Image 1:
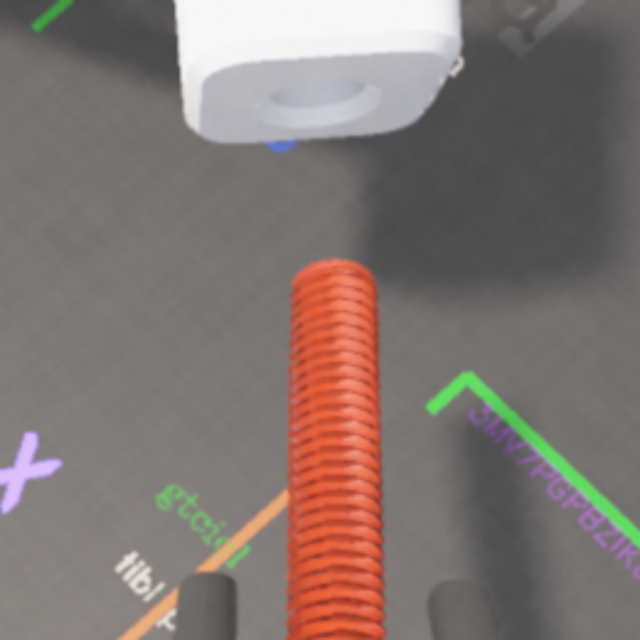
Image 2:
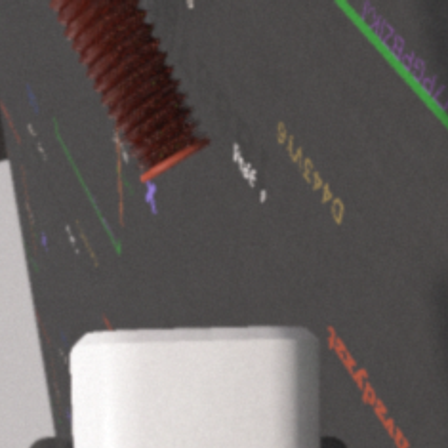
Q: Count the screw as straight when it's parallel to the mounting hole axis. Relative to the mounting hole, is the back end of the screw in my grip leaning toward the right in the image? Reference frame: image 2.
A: No
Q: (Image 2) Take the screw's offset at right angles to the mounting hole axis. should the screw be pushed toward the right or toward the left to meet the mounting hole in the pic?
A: toward the right
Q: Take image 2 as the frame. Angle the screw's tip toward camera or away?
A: toward
